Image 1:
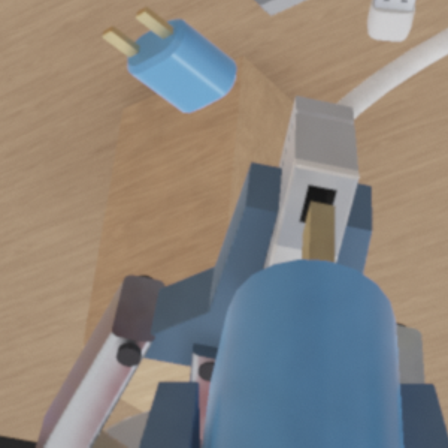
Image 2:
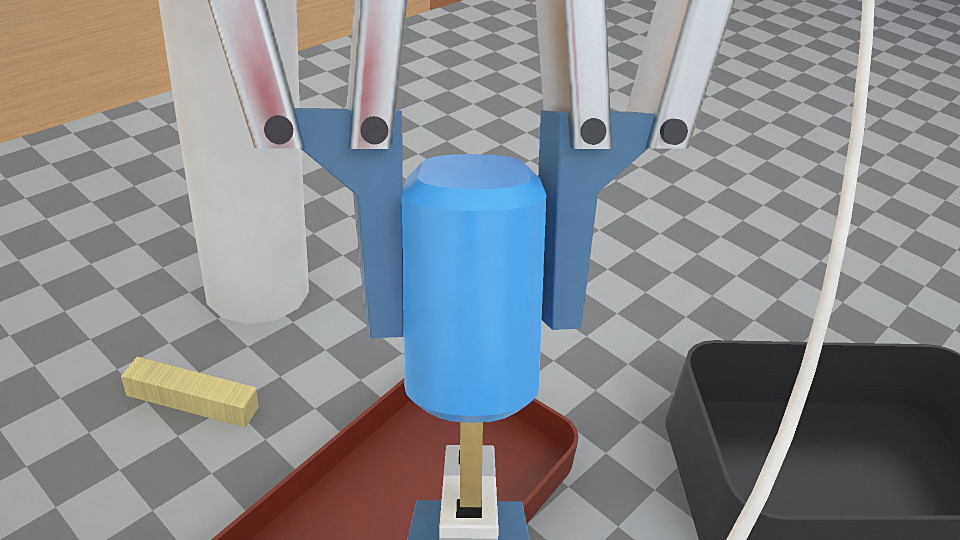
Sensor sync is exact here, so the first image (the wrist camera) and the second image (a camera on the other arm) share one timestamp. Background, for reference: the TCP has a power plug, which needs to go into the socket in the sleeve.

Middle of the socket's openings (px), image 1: [303, 263]
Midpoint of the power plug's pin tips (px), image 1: [304, 272]
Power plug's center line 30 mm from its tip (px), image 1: [299, 402]
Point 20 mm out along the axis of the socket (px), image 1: [303, 334]
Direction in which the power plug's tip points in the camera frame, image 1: [0.02, -0.45, 0.89]
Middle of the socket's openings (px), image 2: [469, 481]
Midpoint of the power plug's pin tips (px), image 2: [470, 468]
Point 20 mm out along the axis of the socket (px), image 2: [471, 387]
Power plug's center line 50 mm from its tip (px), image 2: [473, 226]
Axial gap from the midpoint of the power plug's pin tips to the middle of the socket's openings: 2.8 mm
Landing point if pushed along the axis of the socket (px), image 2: [470, 481]
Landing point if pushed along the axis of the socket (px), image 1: [304, 263]
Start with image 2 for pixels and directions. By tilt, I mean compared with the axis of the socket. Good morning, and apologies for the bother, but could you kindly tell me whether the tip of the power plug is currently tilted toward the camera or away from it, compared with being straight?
Away
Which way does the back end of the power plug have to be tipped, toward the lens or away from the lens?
Away from the lens
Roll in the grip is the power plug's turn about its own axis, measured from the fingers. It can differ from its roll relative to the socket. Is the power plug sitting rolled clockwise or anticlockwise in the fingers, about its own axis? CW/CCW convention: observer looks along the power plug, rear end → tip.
Clockwise
